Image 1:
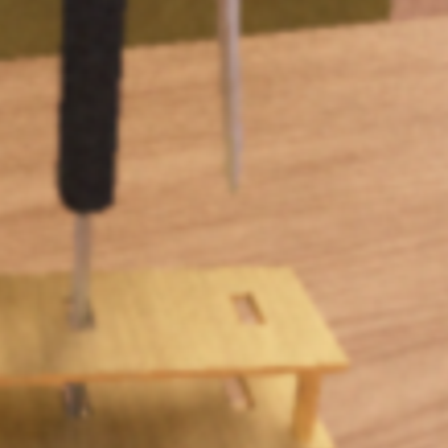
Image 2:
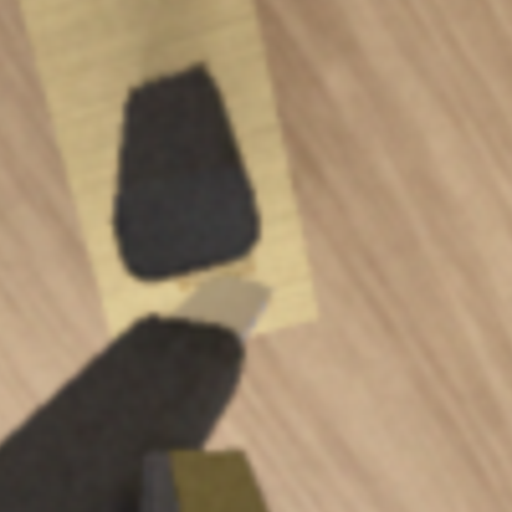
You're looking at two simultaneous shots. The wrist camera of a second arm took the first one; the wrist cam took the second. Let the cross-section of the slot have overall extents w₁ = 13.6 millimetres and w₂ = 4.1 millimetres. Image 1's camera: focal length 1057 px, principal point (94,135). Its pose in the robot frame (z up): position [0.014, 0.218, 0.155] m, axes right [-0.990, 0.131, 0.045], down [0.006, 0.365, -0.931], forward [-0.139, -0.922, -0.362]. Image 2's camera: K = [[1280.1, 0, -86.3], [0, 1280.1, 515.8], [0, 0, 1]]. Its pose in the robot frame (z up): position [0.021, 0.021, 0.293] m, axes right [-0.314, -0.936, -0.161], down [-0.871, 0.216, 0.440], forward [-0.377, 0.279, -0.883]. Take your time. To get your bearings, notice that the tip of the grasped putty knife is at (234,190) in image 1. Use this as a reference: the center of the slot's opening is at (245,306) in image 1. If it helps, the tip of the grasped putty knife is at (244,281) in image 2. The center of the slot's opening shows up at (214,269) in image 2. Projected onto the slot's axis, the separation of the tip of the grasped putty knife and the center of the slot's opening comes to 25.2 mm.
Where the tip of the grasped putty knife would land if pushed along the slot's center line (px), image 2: (235,245)
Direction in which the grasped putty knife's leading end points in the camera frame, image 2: [0.35, -0.32, 0.88]
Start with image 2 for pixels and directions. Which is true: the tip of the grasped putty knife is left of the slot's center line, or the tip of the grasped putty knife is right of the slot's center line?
Right
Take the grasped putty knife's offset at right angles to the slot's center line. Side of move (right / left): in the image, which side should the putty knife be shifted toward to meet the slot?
Left
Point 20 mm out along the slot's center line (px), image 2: (219,299)
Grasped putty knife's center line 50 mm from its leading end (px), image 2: (200,336)
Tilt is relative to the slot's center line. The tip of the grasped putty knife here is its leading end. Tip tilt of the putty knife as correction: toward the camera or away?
As correction, the tip should be tilted 9° toward the camera.
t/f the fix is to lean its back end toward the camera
false
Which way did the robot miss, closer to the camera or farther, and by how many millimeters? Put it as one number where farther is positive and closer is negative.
-4 mm
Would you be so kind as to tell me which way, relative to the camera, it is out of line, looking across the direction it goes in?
Toward the camera
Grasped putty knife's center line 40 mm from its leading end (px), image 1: (228,18)
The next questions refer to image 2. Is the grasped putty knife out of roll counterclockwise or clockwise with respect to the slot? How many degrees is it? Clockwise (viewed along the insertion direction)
Clockwise, 22°
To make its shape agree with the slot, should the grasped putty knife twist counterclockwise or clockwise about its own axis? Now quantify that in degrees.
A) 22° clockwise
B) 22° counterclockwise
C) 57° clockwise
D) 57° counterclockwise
B
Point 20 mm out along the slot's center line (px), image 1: (254,223)
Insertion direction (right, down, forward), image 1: [-0.05, 0.93, 0.36]
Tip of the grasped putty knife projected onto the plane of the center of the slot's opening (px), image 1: (223,295)
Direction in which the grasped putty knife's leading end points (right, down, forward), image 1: [0.10, 0.85, 0.52]
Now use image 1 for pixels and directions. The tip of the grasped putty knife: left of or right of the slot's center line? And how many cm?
Left, 0.5 cm
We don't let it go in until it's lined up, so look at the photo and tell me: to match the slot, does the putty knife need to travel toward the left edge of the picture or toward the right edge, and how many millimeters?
Toward the right edge, 5 mm
